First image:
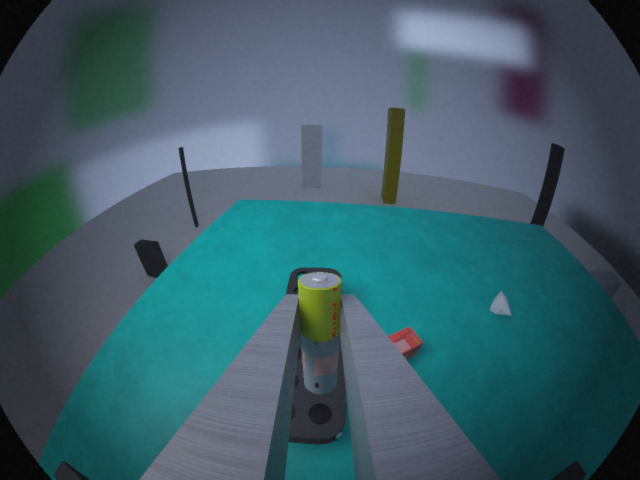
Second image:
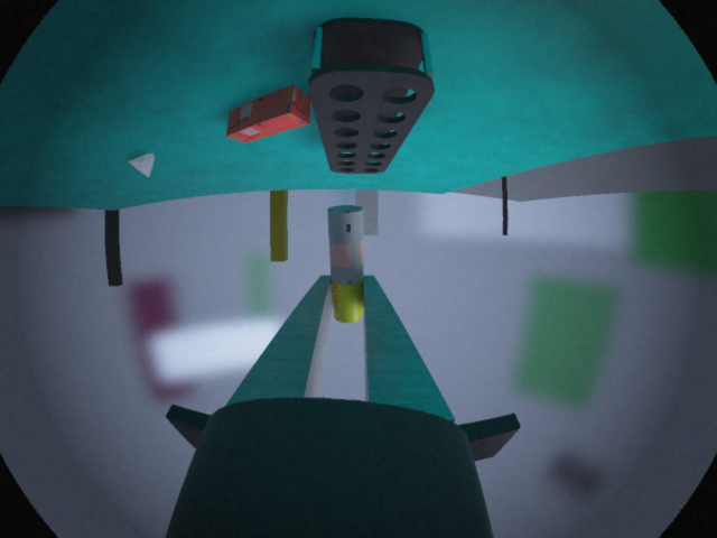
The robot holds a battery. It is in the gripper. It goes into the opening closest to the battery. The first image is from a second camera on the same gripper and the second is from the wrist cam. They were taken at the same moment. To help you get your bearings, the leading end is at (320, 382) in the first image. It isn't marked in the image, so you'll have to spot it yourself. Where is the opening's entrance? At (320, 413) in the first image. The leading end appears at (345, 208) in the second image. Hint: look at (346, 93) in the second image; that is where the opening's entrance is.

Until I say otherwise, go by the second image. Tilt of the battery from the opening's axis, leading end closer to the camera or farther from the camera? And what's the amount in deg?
18° closer
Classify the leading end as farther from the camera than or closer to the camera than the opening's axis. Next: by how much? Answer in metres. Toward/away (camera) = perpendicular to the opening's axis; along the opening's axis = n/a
0.003 m farther
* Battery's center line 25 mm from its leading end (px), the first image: (320, 351)
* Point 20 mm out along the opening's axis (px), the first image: (320, 407)
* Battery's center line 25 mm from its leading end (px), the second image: (346, 253)
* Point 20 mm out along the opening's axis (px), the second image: (345, 125)
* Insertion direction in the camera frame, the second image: [0.00, -0.99, -0.14]
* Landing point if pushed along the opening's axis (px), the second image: (346, 96)
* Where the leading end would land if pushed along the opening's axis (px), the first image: (320, 410)
